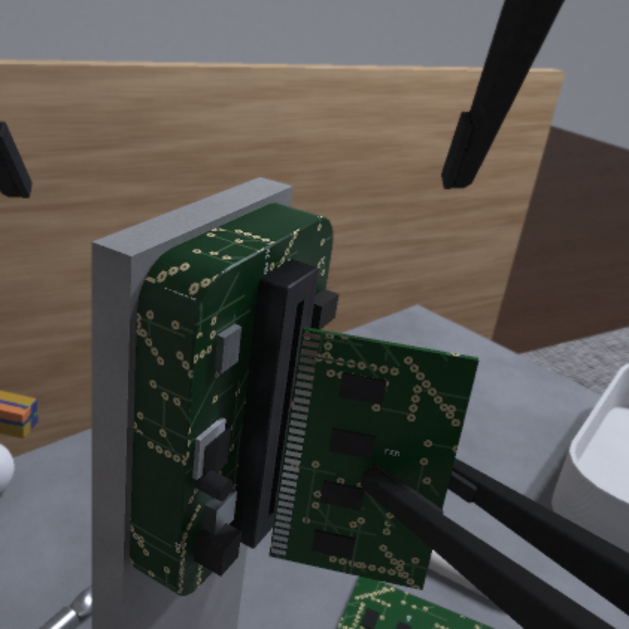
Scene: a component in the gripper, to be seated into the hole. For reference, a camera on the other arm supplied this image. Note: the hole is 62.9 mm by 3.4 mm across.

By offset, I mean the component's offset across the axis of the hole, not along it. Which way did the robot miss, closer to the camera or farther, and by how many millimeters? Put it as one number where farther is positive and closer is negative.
-4 mm
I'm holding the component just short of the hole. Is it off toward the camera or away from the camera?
It's off toward the camera.
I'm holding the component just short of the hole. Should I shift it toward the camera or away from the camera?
I should shift it away from the camera.
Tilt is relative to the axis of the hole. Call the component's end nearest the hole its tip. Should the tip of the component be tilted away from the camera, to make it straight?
Yes
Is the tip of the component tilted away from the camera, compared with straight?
No
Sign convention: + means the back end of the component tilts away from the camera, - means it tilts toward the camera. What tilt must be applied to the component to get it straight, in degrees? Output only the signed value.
-16.4
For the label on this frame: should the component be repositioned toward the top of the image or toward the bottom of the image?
Top
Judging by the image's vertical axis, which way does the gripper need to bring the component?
Up
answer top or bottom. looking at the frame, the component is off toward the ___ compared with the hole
bottom
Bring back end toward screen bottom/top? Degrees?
Toward screen bottom, 13.0°
